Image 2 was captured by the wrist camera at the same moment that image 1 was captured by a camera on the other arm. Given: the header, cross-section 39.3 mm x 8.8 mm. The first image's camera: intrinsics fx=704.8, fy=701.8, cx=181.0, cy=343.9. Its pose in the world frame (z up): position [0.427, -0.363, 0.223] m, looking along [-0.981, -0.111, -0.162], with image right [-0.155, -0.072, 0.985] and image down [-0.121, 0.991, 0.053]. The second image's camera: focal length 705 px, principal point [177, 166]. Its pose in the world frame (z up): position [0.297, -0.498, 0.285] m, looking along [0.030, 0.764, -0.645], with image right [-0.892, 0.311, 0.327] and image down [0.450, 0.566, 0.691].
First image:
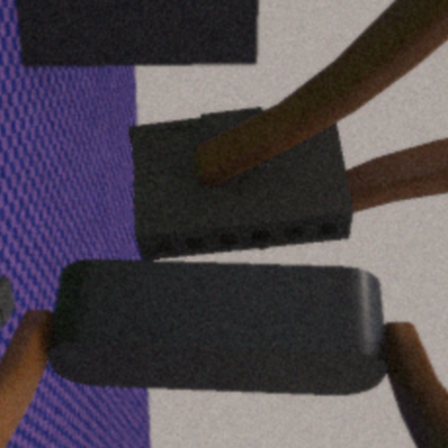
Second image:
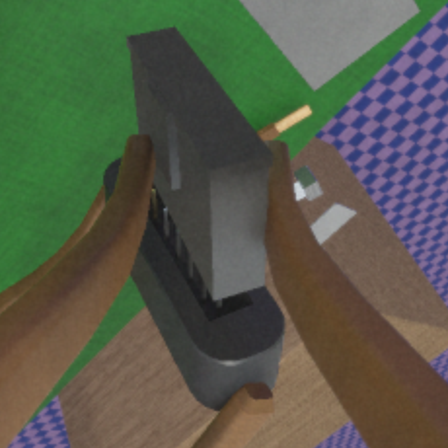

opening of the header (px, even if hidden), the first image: [210, 289]
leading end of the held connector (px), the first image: [243, 238]
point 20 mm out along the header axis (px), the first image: [214, 199]
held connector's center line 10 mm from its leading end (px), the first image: [239, 194]
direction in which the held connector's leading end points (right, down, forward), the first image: [0.05, 0.89, -0.45]
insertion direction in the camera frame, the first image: [-0.05, 0.89, -0.45]
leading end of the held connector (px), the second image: [196, 216]
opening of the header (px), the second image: [184, 234]
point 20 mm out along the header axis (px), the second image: [184, 157]
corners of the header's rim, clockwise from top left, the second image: [125, 177], [164, 165], [254, 303], [209, 321]
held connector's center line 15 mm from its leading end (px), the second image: [192, 147]
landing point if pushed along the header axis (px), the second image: [195, 256]
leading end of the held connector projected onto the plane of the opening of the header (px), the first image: [242, 289]
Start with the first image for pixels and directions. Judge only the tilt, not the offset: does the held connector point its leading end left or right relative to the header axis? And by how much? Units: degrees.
right, 6°
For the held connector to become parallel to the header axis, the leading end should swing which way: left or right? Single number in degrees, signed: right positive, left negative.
-6
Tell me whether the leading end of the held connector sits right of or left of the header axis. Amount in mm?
right, 5.7 mm
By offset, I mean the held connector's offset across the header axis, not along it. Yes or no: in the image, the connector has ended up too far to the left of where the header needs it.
No
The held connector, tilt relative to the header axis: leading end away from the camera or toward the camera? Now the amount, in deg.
0°
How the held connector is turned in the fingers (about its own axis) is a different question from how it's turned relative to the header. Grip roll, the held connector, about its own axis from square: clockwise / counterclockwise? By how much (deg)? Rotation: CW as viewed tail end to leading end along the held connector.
counterclockwise, 22°
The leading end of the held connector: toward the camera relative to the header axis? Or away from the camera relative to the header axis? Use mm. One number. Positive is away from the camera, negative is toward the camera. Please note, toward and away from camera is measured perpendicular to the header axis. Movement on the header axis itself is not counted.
-0.2
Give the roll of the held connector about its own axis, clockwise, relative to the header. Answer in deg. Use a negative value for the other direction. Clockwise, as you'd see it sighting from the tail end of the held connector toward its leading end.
+5
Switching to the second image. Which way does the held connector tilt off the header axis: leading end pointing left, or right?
right
